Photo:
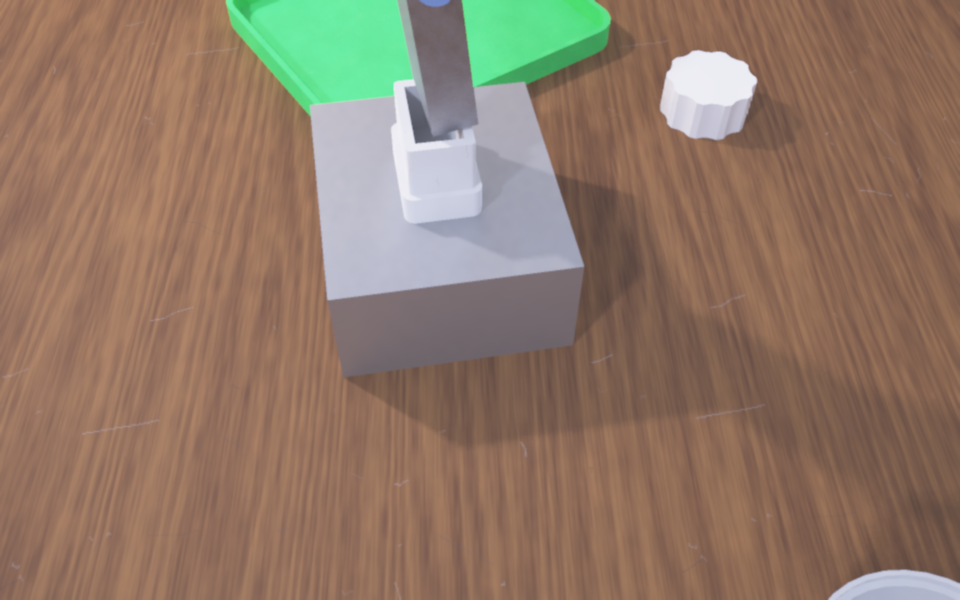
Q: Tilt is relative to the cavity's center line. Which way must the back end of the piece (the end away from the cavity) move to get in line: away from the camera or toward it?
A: Away from the camera
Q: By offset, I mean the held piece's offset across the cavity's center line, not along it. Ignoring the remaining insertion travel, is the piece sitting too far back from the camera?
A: Yes.
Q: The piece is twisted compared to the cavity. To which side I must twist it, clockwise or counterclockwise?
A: Clockwise
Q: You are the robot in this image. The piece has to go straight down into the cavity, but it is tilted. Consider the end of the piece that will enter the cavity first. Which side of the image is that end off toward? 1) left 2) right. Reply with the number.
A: 2
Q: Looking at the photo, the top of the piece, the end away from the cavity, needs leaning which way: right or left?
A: right
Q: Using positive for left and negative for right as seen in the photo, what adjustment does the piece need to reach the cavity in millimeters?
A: +3.6 mm
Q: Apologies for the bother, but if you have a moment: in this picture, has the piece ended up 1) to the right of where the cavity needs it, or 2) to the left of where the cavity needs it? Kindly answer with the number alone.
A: 1
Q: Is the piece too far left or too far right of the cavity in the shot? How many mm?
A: Right, 3.6 mm
